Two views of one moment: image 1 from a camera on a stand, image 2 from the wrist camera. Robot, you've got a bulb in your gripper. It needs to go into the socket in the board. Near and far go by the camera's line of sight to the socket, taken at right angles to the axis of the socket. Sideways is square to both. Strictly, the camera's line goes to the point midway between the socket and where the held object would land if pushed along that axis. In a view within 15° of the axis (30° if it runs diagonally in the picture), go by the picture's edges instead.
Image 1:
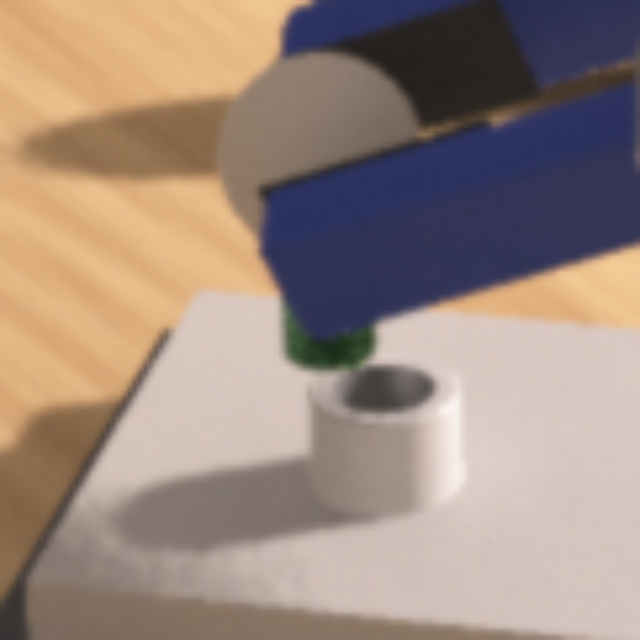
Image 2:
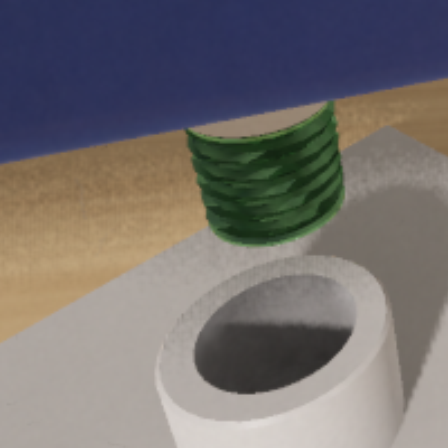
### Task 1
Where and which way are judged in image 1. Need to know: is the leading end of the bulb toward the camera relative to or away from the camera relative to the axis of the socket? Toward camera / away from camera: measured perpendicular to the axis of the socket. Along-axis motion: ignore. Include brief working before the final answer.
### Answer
Image 1: bottom at [330, 352], socket at [383, 388]
Image 2: bottom at [279, 206], socket at [278, 329]
Let g be the gap along the axis, d the offset away from image 1's camera, and s the offset to the right in image 1
s ≈ -6.5 mm
In image 1 it looks 4.7 mm out along the axis: 0.88 g + 0.47 d = 4.7
In image 2 it looks 10.5 mm out along the axis: 0.71 g - 0.54 d - 0.45 s = 10.5
Solving: g = 7.5 mm, d = -4.1 mm
Answer: toward
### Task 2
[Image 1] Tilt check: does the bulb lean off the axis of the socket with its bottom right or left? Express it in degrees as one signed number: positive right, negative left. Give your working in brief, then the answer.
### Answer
Bottom at [330, 352]
30 mm back along its center line: [319, 133]
If it were straight, that would be at [323, 133]
The difference has a component of 4.5 px left
At about 8.24 px/mm, that's 4.5 / 8.24 = 0.5 mm
Its top leans asin(0.5 / 30) = 1° that way, so its bottom points right
Answer: +1
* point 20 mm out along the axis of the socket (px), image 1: [380, 245]
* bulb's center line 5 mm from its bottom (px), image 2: [271, 162]
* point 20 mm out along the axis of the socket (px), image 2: [235, 147]
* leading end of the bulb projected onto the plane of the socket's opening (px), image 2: [292, 266]
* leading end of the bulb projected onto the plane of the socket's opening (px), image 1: [332, 406]
